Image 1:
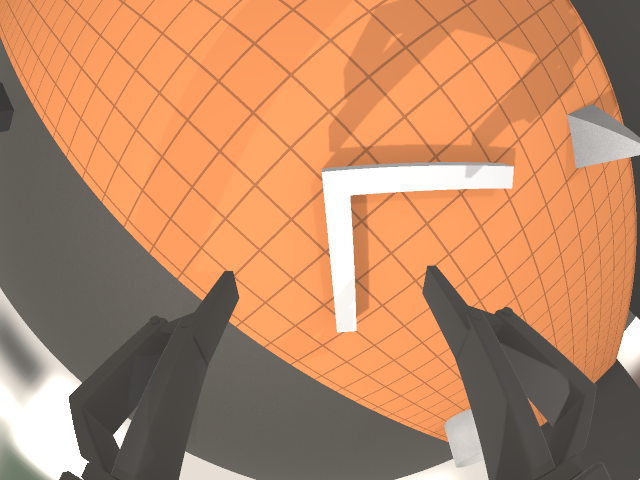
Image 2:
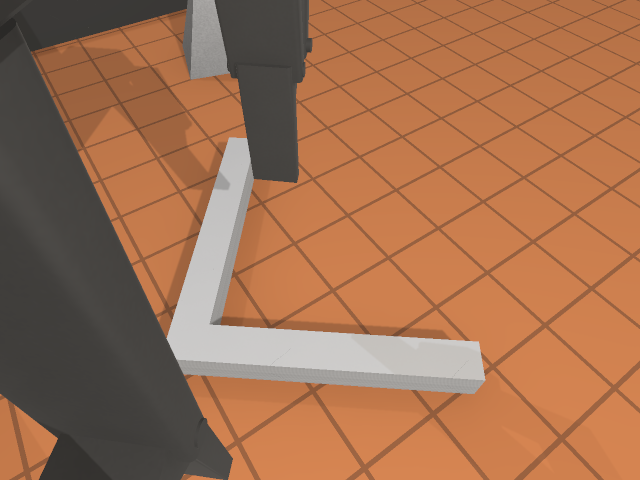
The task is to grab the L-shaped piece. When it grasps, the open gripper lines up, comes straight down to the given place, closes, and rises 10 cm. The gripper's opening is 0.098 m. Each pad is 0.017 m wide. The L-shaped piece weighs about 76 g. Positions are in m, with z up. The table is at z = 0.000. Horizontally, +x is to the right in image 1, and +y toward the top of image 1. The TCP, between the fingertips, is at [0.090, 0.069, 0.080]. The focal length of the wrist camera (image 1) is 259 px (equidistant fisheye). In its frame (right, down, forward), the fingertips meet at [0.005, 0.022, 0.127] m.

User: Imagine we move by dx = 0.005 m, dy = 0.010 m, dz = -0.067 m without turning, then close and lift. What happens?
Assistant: It's held firmly, and lifts cleanly.
